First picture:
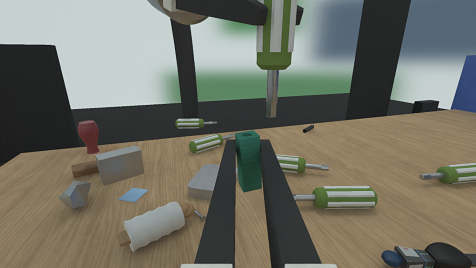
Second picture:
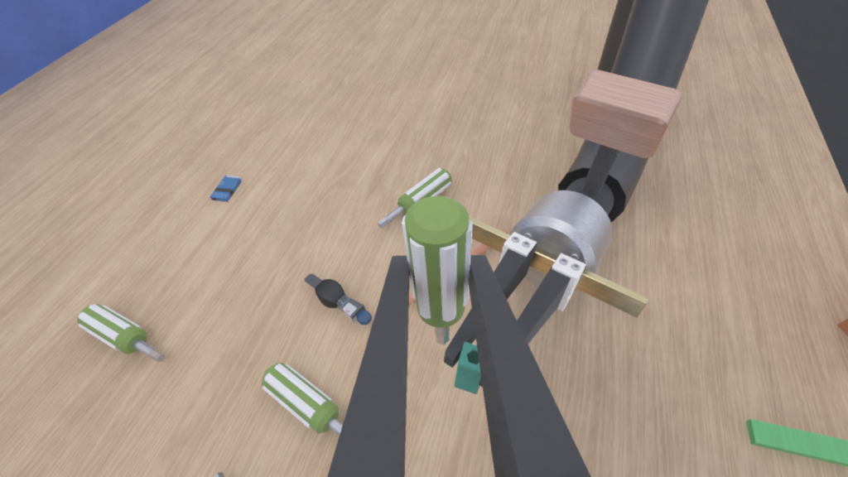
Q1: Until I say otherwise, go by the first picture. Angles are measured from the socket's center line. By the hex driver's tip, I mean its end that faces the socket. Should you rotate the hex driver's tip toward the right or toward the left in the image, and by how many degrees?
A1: Toward the right, 4°
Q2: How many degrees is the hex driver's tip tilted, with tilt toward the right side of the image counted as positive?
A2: -4°
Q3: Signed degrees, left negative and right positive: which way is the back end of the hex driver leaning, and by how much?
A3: +4°
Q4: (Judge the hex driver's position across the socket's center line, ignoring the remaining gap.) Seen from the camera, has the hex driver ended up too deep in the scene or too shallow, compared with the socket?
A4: Too deep
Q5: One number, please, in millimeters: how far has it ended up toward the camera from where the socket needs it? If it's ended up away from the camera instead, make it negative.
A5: -6.0 mm
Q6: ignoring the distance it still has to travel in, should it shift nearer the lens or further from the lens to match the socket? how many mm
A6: nearer the lens, 6.0 mm
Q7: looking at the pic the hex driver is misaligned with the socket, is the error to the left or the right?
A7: to the right
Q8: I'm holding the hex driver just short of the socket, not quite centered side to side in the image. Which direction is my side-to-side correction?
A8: Leftward.
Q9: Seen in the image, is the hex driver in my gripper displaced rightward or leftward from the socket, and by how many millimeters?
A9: Rightward, 16.5 mm
